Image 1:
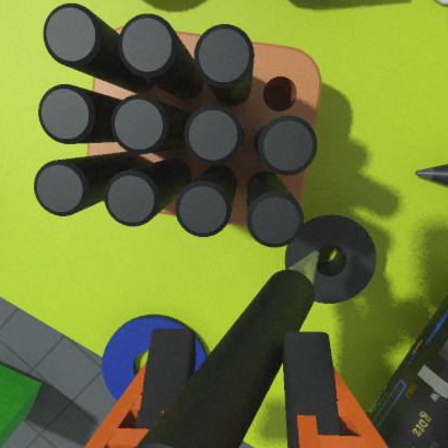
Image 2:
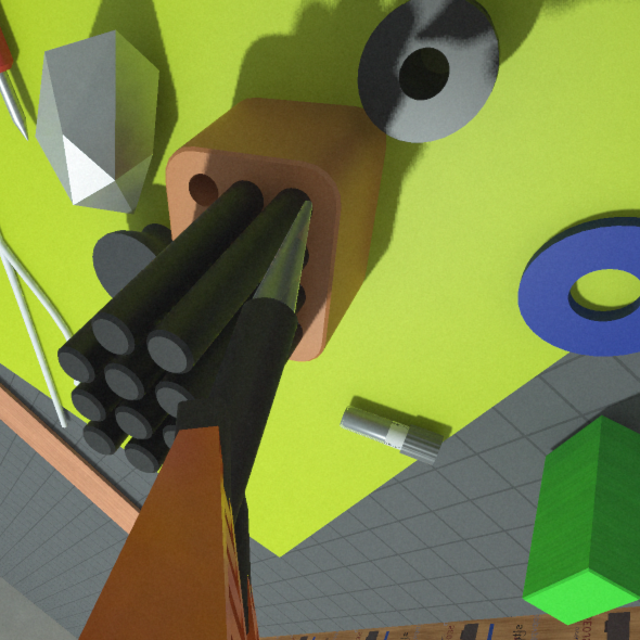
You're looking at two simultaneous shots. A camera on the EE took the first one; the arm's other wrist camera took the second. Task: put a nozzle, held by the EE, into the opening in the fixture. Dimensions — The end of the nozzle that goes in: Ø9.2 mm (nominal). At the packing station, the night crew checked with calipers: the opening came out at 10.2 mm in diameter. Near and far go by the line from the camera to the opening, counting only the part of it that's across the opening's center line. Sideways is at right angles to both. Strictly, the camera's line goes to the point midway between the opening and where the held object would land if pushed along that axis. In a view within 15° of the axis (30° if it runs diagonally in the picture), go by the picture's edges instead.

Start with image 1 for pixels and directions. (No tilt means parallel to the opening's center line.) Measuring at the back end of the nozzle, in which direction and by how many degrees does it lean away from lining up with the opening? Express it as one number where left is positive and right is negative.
+17°

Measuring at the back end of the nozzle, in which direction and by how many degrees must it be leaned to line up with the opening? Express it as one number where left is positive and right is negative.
-17°

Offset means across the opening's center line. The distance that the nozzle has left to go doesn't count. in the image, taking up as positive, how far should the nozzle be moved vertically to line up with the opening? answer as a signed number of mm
+43.5 mm

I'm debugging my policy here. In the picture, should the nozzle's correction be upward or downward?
Upward

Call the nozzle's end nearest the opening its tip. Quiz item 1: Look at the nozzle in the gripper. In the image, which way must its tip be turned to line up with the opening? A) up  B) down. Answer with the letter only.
B

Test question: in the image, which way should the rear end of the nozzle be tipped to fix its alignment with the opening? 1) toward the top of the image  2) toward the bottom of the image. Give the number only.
1

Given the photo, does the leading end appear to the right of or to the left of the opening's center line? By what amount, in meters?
0.0095 m right

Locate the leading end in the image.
(315, 253)

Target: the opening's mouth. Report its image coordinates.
(279, 93)

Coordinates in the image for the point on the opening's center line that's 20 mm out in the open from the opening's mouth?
(284, 88)

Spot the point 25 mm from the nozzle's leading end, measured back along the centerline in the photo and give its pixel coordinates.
(296, 283)

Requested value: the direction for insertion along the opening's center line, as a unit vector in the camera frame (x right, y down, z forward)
[0.07, -0.24, 0.97]

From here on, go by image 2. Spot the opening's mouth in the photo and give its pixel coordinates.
(203, 190)

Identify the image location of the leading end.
(308, 203)

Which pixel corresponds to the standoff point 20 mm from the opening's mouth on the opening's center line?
(168, 221)

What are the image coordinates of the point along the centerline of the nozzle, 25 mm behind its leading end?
(278, 291)

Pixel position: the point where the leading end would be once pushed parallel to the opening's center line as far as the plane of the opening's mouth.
(347, 156)

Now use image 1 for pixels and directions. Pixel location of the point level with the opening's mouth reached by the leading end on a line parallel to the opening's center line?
(305, 236)

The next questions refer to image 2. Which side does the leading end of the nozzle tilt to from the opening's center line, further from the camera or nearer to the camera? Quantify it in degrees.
7° nearer

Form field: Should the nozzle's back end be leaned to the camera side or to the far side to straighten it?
The back end should be leaned 7° to the camera side.

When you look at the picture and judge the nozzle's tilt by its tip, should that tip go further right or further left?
The tip should go further right.
